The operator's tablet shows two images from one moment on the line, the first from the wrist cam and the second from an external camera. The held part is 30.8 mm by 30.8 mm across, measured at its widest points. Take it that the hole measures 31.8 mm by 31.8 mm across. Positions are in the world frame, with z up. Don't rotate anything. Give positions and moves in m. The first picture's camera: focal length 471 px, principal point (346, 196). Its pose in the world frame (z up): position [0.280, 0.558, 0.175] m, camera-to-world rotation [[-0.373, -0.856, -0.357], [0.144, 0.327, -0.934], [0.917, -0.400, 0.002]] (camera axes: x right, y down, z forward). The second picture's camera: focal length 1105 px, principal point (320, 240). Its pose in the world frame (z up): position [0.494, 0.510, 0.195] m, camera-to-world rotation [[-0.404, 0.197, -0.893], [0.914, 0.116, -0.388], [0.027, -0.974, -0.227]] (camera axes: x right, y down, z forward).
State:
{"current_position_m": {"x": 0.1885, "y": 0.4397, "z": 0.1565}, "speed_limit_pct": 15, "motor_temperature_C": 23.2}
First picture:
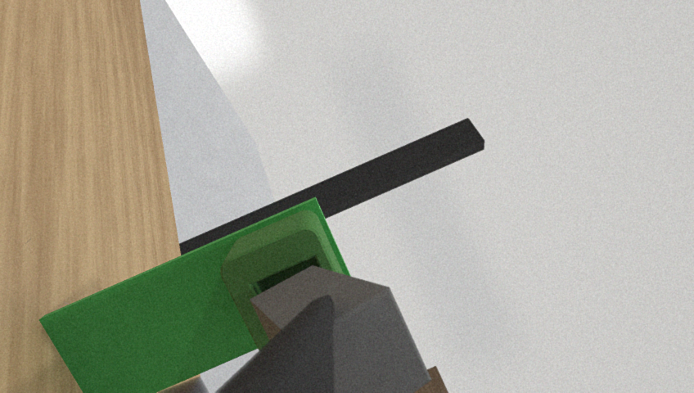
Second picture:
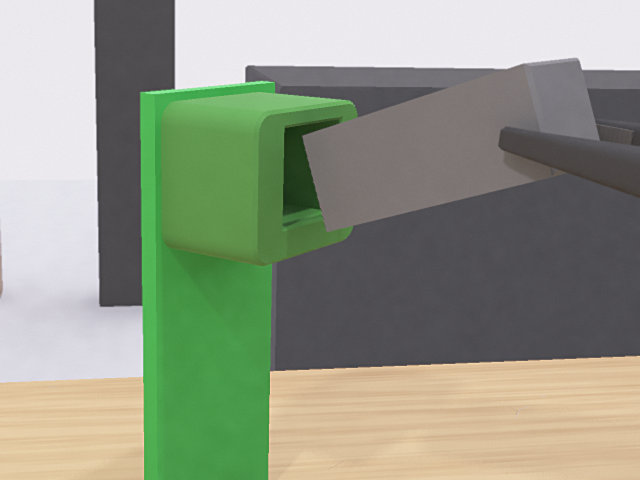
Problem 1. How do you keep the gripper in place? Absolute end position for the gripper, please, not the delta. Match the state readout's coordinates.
{"x": 0.1885, "y": 0.4397, "z": 0.1565}
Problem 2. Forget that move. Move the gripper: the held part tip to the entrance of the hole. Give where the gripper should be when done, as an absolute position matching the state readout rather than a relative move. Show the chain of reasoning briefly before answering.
Now at {"x": 0.1885, "y": 0.4397, "z": 0.1565}
Move by {"x": -0.0009, "y": -0.0106, "z": 0.0007}
x: 0.1885 - 0.0009 = 0.1876
y: 0.4397 - 0.0106 = 0.4291
z: 0.1565 + 0.0007 = 0.1572
Answer: {"x": 0.1876, "y": 0.4291, "z": 0.1572}
